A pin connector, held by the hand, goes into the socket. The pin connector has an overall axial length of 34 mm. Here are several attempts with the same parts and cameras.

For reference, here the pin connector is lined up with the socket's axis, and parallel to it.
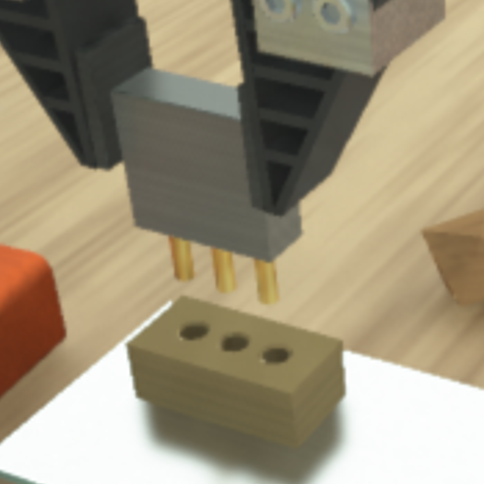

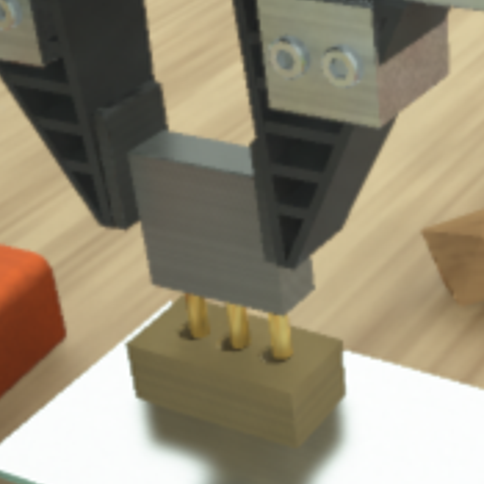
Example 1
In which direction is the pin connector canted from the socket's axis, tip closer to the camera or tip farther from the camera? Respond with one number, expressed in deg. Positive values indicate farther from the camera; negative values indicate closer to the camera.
-3
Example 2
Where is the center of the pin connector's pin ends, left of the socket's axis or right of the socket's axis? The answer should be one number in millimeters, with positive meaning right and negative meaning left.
1
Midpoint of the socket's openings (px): (234, 341)

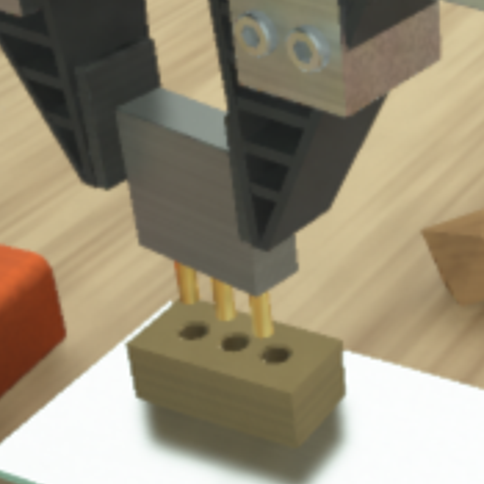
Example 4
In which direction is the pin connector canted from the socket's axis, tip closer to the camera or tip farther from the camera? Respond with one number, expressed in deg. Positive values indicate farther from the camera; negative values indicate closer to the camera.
0
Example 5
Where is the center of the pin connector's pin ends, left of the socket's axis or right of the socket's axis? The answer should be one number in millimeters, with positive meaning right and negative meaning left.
-1
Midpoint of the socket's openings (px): (234, 341)

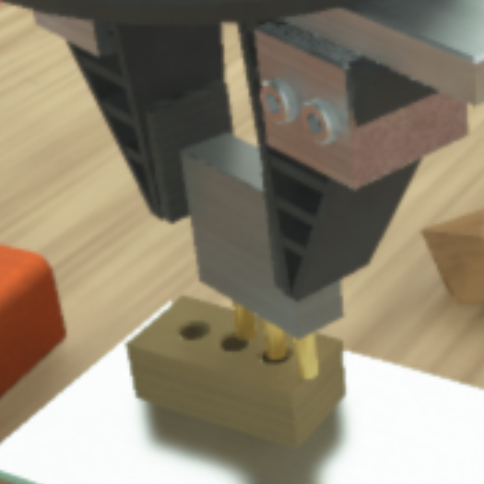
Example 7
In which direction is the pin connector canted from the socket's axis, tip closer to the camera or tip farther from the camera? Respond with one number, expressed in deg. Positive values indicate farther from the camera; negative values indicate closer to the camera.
-2
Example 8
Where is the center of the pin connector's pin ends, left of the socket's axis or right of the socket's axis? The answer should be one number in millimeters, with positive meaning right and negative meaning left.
7
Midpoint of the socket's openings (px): (234, 341)

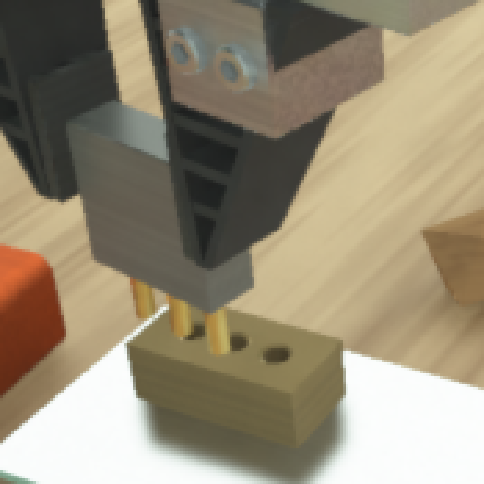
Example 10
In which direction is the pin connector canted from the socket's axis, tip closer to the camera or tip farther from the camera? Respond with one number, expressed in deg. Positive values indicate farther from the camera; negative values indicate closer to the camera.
0
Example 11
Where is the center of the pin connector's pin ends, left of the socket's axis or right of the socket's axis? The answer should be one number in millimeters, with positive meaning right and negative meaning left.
-8
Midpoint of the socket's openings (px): (234, 341)

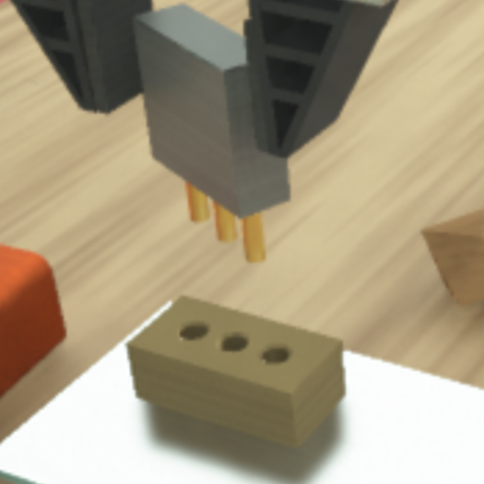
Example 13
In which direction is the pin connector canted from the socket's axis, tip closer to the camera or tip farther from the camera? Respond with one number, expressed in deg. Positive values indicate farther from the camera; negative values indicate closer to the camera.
0
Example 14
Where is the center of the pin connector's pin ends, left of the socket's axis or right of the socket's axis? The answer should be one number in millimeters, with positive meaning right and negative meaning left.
1
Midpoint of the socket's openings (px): (234, 341)

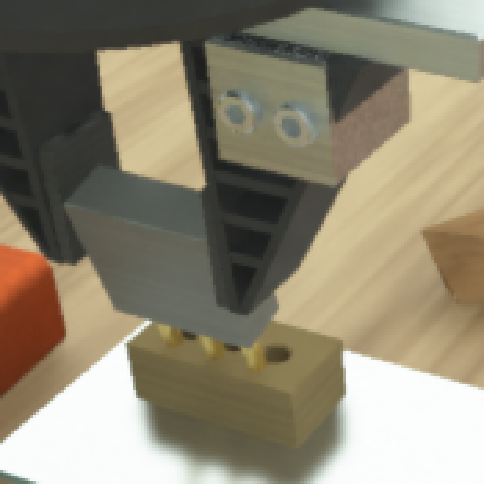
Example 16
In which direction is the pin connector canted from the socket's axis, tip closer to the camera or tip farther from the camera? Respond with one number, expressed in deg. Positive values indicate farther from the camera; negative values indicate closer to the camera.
12
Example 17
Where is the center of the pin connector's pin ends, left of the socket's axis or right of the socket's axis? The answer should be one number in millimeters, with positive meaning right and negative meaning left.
-3
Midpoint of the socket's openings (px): (234, 341)

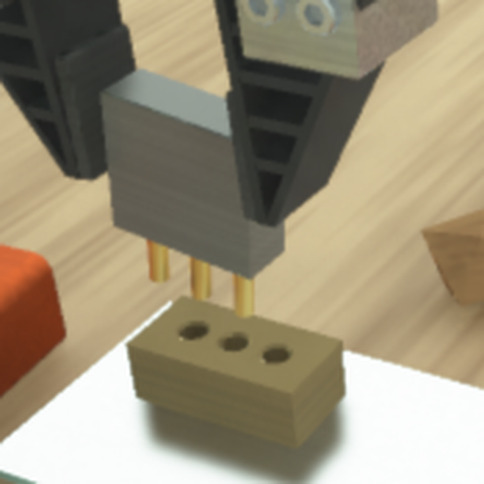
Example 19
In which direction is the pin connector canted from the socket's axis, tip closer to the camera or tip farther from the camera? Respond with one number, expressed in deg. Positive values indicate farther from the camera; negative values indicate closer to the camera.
4
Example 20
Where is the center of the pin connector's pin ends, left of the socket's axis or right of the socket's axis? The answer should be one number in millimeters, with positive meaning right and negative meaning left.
-4
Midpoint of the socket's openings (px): (234, 341)
